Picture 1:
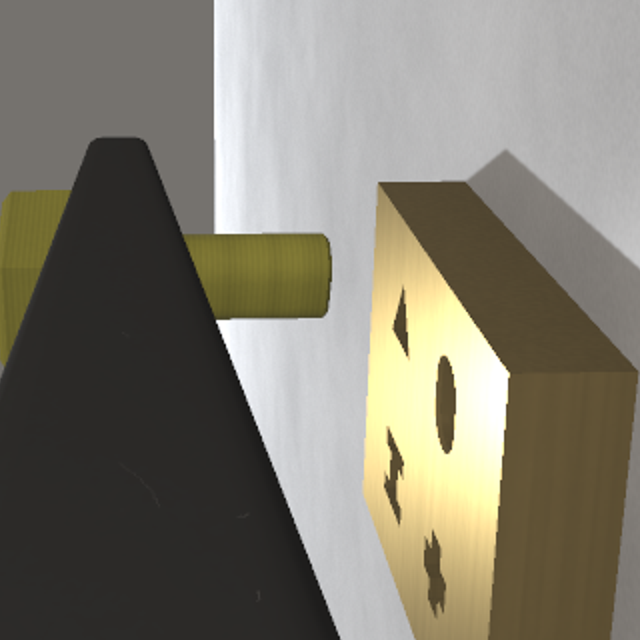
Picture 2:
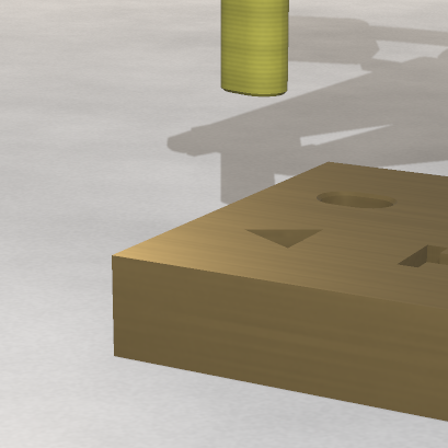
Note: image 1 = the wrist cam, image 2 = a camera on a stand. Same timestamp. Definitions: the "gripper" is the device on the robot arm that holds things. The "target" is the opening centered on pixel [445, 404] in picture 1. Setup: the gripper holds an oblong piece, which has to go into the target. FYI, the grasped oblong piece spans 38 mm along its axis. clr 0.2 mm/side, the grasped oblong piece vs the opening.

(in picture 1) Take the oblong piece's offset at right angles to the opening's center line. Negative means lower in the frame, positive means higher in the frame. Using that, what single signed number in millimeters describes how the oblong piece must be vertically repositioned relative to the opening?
-15.2 mm

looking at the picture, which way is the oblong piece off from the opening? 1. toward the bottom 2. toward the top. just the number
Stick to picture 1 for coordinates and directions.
2

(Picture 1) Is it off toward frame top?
Yes

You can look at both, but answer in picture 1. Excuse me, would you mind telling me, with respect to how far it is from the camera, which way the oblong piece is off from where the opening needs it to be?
Too near the camera
